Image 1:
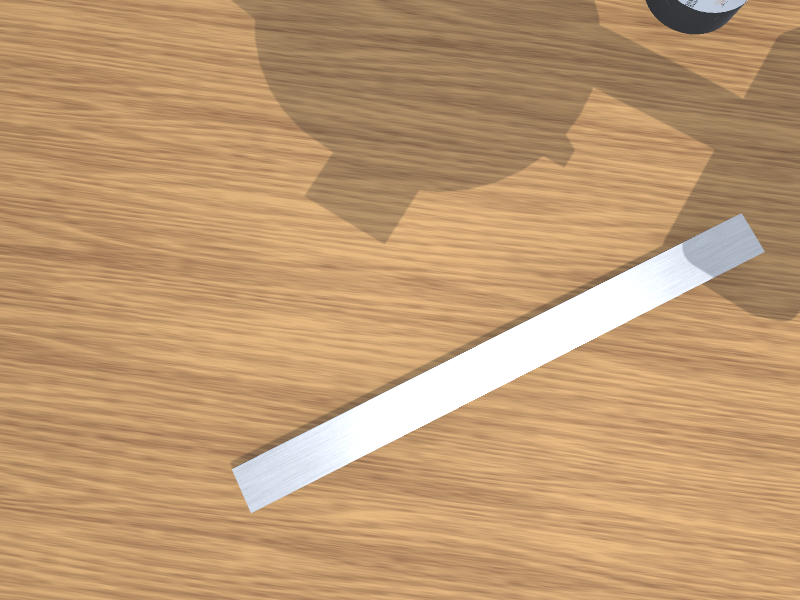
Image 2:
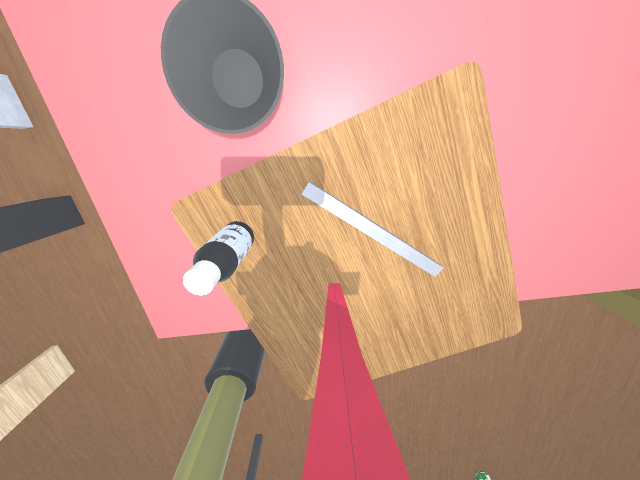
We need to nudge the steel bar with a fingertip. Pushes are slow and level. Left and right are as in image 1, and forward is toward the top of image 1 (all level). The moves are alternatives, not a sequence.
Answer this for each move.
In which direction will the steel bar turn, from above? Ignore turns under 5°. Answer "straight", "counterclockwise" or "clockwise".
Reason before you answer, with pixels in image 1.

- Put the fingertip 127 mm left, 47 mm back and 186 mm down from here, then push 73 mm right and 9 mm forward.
Center of mass: (502, 358)
Path: (347, 368) to (528, 346)
Looking along the push, its line passes 3 mm left of the center of mass.
That leaves almost no lever to turn it.
Answer: straight

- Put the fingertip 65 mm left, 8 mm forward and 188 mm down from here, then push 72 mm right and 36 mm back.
Center of mass: (502, 358)
Path: (497, 235) to (675, 320)
Looking along the push, its line passes 45 mm left of the center of mass.
Pushing on the left turns it clockwise.
Answer: clockwise

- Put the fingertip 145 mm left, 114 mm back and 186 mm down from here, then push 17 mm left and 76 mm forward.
Center of mass: (502, 358)
Path: (298, 544) to (261, 344)
Looking along the push, its line passes 94 mm left of the center of mass.
Pushing on the left turns it clockwise.
Answer: clockwise
